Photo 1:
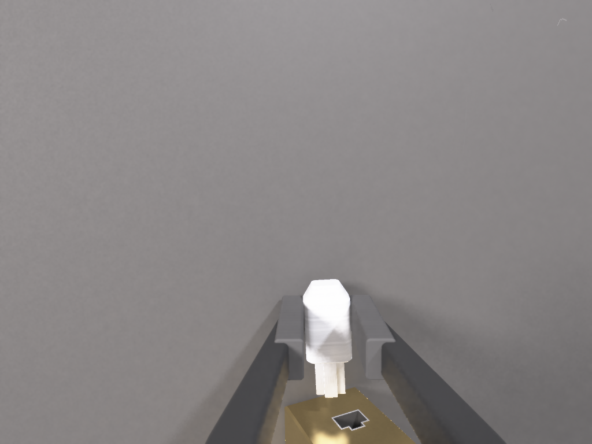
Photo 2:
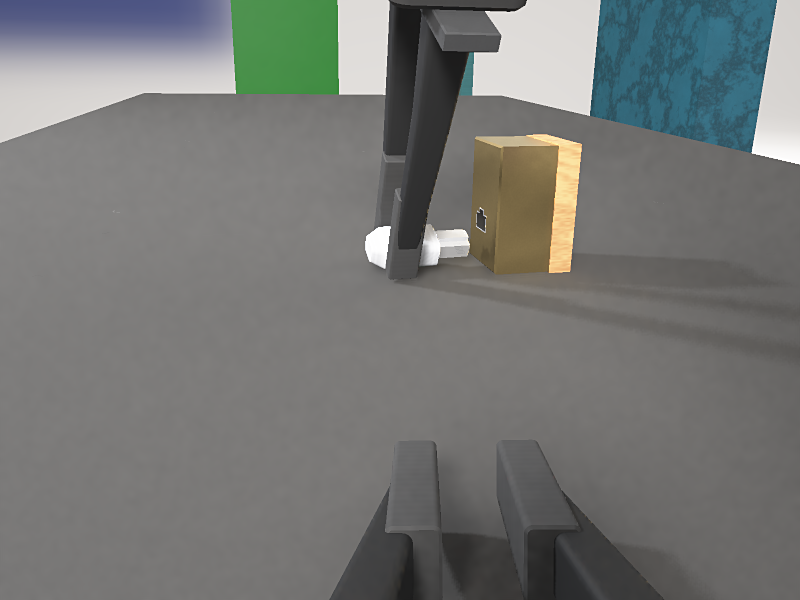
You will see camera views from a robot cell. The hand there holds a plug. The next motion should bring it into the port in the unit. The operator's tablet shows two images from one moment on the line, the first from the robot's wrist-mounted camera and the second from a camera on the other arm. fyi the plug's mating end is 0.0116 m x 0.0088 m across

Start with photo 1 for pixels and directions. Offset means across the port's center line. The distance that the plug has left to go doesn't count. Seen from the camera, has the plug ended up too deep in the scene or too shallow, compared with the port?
Too deep
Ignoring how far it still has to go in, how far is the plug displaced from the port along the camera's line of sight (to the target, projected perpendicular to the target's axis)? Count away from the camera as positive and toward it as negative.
+5.2 mm
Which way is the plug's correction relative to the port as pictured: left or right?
Right
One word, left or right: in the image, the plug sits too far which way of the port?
left
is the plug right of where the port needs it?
no
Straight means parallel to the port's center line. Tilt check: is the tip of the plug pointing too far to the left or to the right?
right
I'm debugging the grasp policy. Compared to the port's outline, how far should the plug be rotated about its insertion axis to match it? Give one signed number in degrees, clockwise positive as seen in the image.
-25°
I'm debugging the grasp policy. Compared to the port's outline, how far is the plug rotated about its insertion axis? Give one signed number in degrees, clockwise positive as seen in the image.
25°
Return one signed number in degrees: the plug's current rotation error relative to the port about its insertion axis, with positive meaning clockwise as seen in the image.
25
